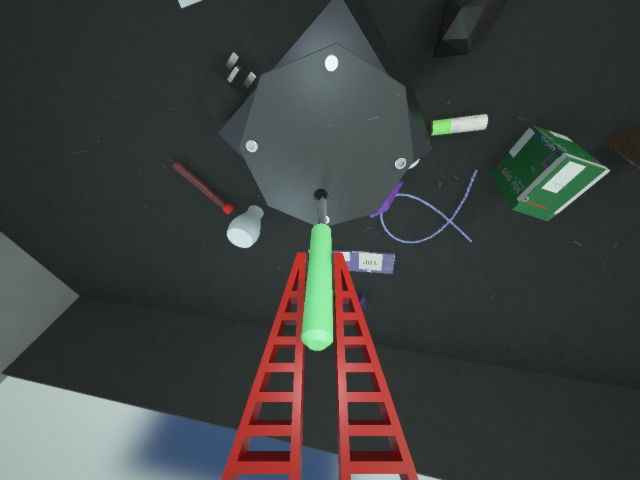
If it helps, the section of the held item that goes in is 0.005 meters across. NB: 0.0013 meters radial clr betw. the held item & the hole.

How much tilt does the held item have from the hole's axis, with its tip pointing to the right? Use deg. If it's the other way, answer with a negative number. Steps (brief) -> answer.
Tip at (322, 197)
50 mm back along its center line: (320, 246)
If it were straight, that would be at (322, 245)
The difference has a component of 2.1 px to the left
At about 2.24 px/mm, that's 2.1 / 2.24 = 0.9 mm
Its back end leans asin(0.9 / 50) = 1° that way, so its tip points to the right
=> 1

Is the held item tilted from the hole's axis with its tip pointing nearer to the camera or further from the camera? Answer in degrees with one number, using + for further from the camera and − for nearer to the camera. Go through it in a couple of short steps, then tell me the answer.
If it were straight, the held item would be seen about 25° from end-on
It's seen about 26° from end-on
Its back end leans 26 - 25 = 1° further from the camera, so its tip points nearer to the camera
=> -1
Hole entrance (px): (320, 195)
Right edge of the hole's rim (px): (326, 195)
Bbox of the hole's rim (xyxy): [314, 190, 326, 201]
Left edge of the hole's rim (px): (314, 195)
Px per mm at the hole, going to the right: 1.6
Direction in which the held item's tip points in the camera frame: [0.03, -0.58, 0.81]
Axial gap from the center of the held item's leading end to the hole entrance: 1.8 mm
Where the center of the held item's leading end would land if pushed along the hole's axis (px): (322, 195)
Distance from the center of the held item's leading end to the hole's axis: 1.3 mm
